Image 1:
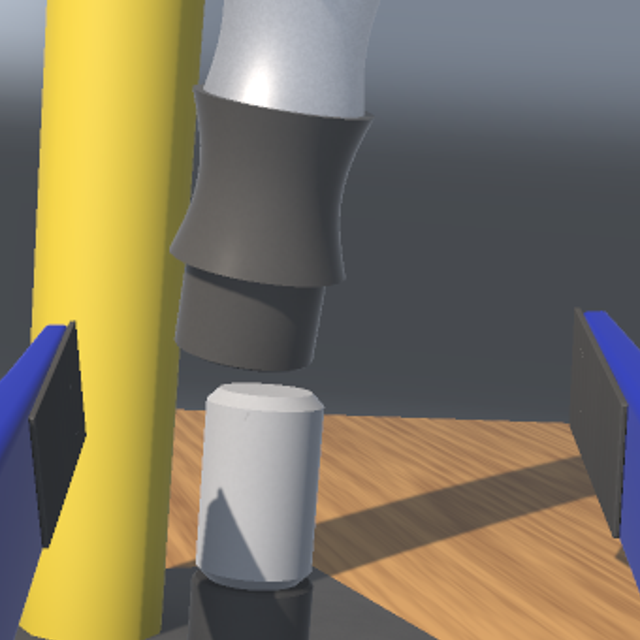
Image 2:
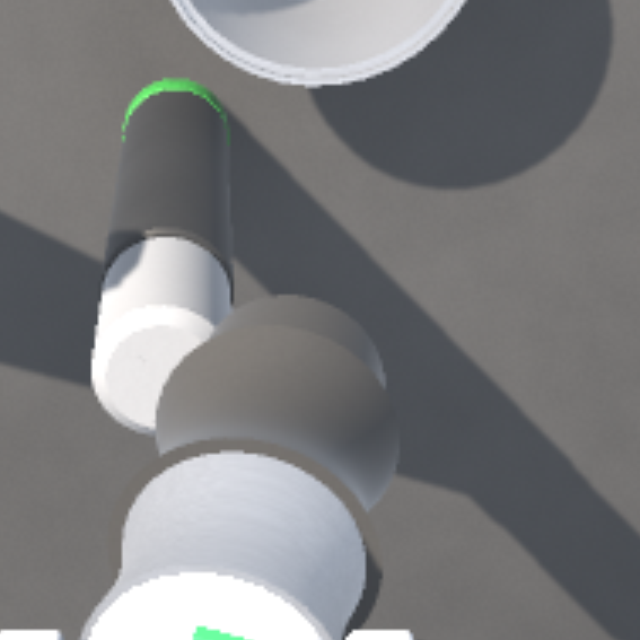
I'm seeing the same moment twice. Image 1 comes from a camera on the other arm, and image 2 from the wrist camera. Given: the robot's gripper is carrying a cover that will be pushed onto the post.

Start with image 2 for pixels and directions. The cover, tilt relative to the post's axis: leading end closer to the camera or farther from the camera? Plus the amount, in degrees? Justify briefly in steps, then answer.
If it were straight, the cover would be seen about 24° from end-on
It's seen about 28° from end-on
Its tail end leans 28 - 24 = 4° farther from the camera, so its leading end points closer to the camera
Final answer: Closer, 4 degrees

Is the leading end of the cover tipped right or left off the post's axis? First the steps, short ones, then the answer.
Leading end at (291, 377)
50 mm back along its center line: (232, 597)
If it were straight, that would be at (314, 574)
The difference has a component of 81.8 px left
At about 9.64 px/mm, that's 81.8 / 9.64 = 8.5 mm
Its tail end leans asin(8.5 / 50) = 10° that way, so its leading end points right
Final answer: Right

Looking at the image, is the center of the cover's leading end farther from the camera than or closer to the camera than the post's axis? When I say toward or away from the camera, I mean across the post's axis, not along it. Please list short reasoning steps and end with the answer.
Image 2: leading end at (291, 377), post at (162, 377)
Image 1: leading end at (243, 350), post at (266, 390)
Let g be the gap along the axis, d the offset away from image 2's camera, and s the offset to the right in image 2
s ≈ 17.0 mm
In image 2 it looks -0.9 mm out along the axis: 0.41 g + 0.91 d - 0.08 s = -0.9
In image 1 it looks 6.5 mm out along the axis: 0.99 g + 0.02 d + 0.13 s = 6.5
Solving: g = 4.4 mm, d = -1.5 mm
Final answer: Closer

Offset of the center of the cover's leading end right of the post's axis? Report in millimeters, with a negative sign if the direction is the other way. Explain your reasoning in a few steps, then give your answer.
Leading end at (291, 377), post at (162, 377)
Gap along the axis ≈ 4.3 mm
Pushed straight on, it lands at (290, 364)
Its miss has a component of 128.6 px right
Scale that way ≈ 7.56 px/mm
Offset = 128.6 / 7.56 = 17.0 mm
Final answer: 17.0
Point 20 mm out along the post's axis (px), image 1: (275, 265)
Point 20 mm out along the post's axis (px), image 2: (158, 444)
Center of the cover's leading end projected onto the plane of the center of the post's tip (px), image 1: (241, 375)
